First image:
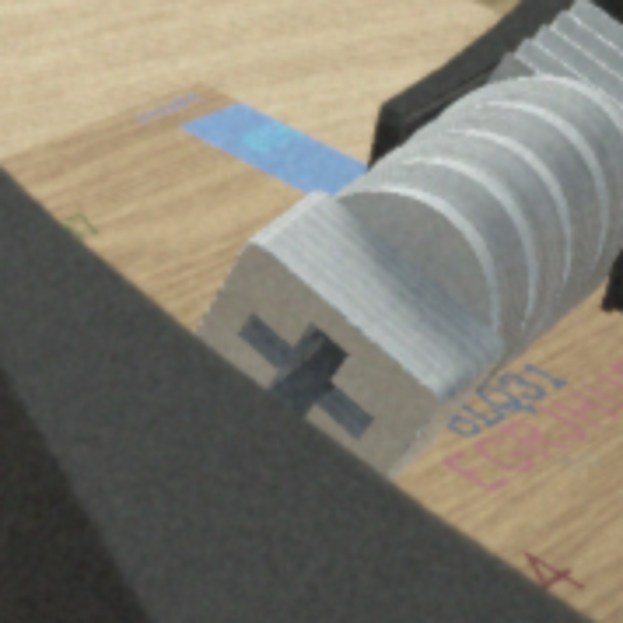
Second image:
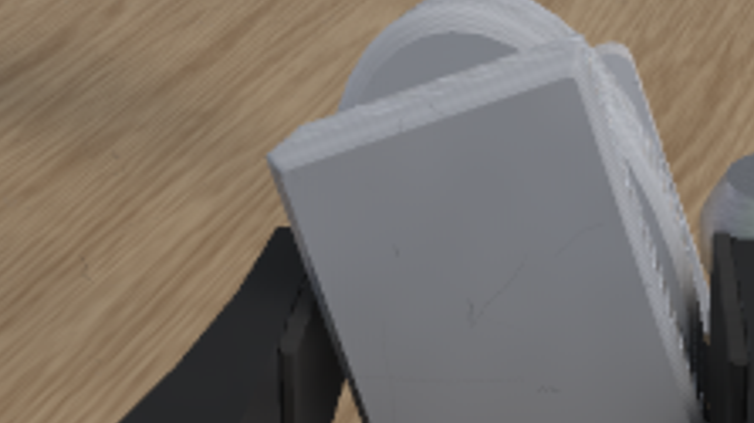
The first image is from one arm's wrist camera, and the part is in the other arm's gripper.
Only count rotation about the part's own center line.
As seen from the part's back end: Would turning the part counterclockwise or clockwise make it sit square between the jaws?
Clockwise
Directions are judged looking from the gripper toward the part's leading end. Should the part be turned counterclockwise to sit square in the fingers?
No
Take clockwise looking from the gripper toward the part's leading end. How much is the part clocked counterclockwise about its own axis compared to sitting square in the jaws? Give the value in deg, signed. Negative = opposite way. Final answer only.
20
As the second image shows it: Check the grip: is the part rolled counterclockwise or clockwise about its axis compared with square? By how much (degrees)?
20° counterclockwise
